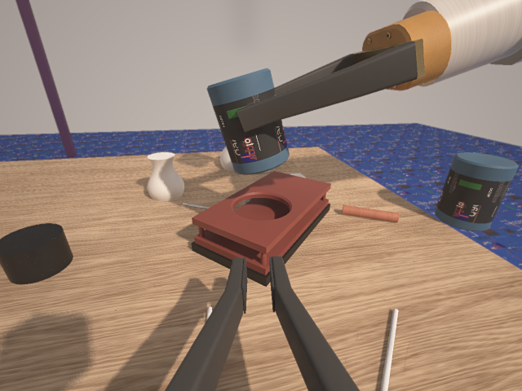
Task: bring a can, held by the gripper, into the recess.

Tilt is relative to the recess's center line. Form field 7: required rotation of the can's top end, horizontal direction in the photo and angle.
Right, 16°

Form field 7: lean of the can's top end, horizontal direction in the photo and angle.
Left, 16°

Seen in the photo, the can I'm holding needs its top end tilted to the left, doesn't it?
No
